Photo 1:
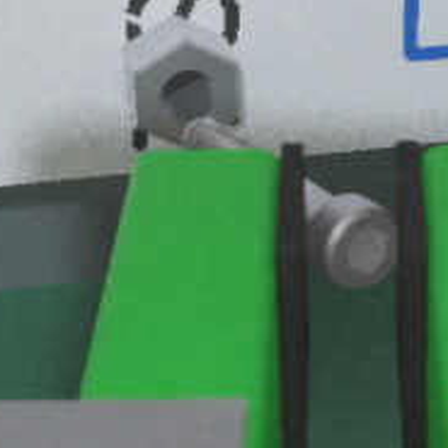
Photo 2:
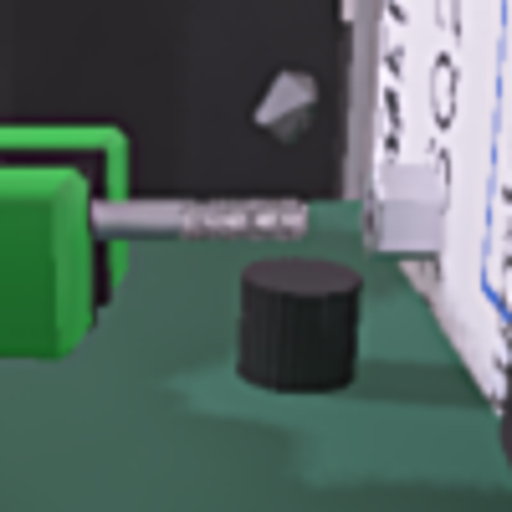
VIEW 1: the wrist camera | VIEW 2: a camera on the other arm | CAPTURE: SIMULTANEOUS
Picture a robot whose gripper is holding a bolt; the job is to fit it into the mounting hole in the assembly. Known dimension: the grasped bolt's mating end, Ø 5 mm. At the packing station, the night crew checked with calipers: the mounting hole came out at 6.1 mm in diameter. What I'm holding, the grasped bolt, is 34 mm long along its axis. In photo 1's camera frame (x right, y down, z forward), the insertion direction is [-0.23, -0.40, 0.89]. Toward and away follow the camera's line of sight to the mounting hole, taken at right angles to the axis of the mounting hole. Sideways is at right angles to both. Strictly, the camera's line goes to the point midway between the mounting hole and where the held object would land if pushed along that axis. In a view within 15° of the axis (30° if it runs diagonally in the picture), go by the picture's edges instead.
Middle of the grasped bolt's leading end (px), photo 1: (202, 139)
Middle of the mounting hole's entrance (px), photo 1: (188, 96)
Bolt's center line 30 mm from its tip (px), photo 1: (345, 236)
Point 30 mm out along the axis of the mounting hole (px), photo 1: (242, 214)
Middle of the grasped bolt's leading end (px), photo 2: (301, 221)
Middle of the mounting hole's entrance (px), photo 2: (370, 213)
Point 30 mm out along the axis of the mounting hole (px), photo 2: (142, 210)
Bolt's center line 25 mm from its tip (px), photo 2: (120, 220)
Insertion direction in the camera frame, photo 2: [1.00, 0.01, -0.01]
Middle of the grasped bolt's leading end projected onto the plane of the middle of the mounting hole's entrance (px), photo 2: (369, 221)
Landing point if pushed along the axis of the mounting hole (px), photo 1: (188, 107)
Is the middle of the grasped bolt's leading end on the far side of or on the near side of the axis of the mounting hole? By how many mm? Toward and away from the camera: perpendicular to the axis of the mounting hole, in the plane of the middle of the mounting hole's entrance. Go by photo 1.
Far side, 1.1 mm
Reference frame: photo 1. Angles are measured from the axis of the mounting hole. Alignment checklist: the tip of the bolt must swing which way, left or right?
right
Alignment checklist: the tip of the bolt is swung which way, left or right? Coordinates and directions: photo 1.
left
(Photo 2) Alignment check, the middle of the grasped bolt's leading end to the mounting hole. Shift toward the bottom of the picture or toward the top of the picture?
Up
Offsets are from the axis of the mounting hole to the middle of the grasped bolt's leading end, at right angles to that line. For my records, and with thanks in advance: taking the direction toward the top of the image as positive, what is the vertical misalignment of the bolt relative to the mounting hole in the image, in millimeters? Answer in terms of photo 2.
-1.2 mm
